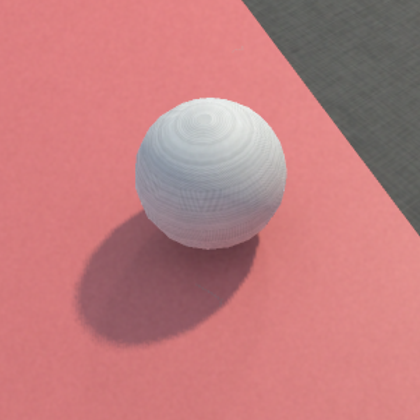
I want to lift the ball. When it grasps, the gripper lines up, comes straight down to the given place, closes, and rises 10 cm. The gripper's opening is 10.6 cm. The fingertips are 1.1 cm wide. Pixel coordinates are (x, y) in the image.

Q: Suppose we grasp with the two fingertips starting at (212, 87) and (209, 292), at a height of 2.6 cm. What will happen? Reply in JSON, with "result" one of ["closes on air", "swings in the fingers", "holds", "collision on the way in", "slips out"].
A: {"result": "holds"}
